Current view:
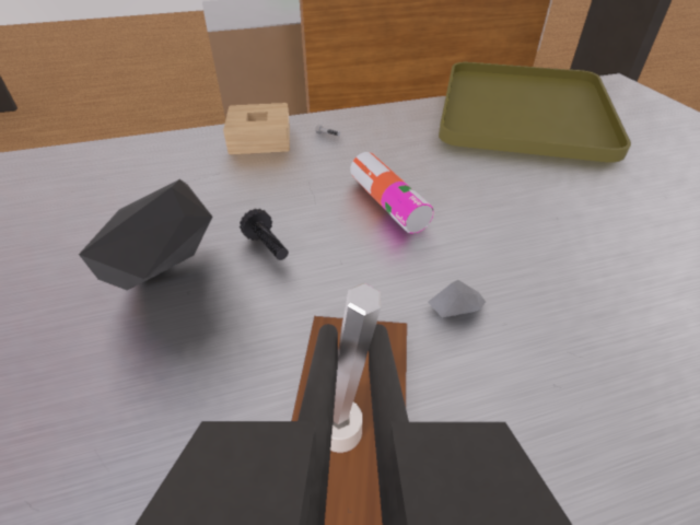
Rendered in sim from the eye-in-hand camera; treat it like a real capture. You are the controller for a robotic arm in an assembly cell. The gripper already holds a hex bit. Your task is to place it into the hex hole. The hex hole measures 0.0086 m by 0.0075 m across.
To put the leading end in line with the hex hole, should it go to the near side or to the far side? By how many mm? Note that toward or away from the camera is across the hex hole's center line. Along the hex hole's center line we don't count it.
4 mm to the far side

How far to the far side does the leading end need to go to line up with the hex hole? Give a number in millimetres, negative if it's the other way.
4

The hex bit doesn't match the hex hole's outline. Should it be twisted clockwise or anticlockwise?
clockwise

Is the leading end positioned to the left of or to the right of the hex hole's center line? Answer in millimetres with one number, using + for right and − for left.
-1

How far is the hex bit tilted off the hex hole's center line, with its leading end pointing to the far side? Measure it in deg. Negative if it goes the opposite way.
11

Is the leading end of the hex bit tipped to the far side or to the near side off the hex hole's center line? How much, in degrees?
11° to the far side

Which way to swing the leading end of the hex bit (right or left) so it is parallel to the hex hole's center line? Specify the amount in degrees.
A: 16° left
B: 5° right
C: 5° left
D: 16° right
B

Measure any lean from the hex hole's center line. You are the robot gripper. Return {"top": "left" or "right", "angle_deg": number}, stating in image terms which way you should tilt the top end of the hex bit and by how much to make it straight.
{"top": "left", "angle_deg": 5}

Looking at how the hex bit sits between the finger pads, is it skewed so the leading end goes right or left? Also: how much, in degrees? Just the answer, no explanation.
6° left
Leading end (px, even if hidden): [338, 413]
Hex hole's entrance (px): [340, 417]
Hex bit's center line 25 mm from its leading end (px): [344, 386]
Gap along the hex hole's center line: 11 mm
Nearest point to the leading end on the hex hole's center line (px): [339, 401]
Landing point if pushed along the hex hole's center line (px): [339, 429]
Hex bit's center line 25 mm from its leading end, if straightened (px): [336, 371]
